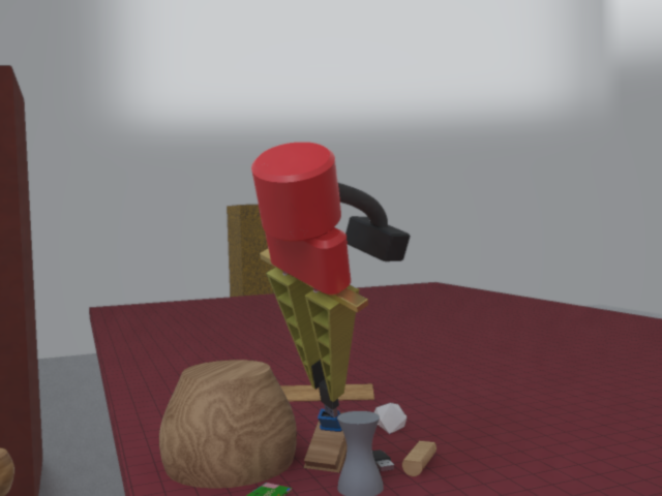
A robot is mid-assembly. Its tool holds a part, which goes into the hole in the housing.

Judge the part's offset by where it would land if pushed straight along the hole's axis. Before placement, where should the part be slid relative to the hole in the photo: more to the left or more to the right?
It should be slid more to the left.

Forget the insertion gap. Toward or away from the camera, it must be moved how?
Away from the camera

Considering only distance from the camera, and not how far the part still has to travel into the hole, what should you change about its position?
Move it farther from the camera

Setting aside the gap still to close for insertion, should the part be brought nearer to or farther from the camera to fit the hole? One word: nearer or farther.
farther

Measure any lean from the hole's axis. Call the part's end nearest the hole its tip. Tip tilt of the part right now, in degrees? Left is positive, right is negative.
+10°

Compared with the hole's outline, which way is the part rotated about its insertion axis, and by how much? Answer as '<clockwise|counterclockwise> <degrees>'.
clockwise 28
